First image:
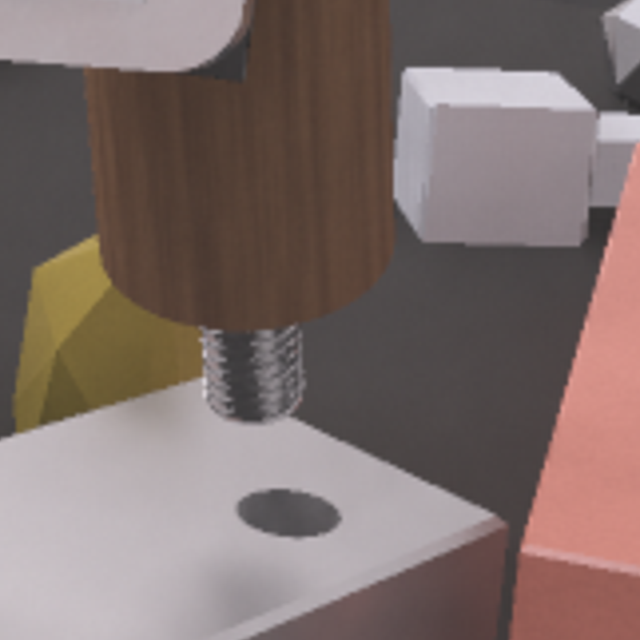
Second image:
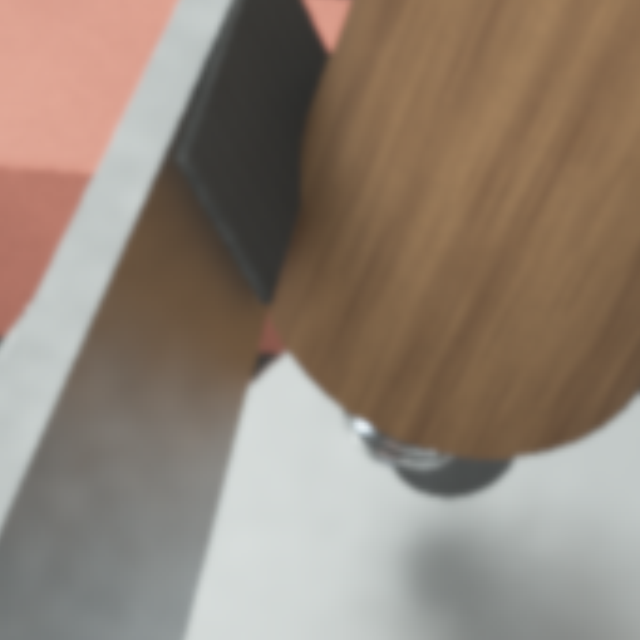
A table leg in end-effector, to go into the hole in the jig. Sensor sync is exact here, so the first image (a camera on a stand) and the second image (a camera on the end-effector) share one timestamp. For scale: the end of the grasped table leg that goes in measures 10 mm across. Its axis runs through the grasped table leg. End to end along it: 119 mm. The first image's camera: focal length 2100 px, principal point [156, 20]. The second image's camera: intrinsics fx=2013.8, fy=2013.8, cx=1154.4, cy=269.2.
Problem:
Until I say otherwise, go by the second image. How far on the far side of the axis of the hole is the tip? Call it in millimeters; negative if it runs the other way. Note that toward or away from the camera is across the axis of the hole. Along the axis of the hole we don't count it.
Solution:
-4.2
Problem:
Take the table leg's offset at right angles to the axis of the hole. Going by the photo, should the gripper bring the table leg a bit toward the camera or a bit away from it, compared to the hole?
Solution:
A bit away from the camera, 4.2 mm.
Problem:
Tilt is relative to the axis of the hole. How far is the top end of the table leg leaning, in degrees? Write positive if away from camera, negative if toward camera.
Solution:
-7°
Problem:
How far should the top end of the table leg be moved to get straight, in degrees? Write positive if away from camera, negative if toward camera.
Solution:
+7°
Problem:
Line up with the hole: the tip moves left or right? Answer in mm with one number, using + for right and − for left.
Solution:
3.3
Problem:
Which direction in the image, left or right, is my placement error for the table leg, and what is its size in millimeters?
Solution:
Left, 3.3 mm
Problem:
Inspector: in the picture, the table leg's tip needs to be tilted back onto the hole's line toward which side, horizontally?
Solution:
Right
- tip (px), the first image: [254, 395]
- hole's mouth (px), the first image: [288, 513]
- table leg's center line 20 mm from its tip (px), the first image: [246, 232]
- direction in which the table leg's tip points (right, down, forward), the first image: [0.06, 0.86, 0.50]
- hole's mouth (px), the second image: [454, 445]
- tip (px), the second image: [406, 418]
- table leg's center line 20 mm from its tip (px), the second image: [474, 281]
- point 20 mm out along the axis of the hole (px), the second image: [436, 299]
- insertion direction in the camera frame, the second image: [-0.20, 0.63, 0.76]
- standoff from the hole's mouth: 10.8 mm
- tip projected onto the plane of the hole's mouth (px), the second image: [417, 493]
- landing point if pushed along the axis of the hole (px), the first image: [246, 494]
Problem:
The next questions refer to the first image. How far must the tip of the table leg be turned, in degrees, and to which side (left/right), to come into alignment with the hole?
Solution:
6 degrees, left
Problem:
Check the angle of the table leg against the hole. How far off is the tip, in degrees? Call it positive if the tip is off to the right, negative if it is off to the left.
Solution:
+6°
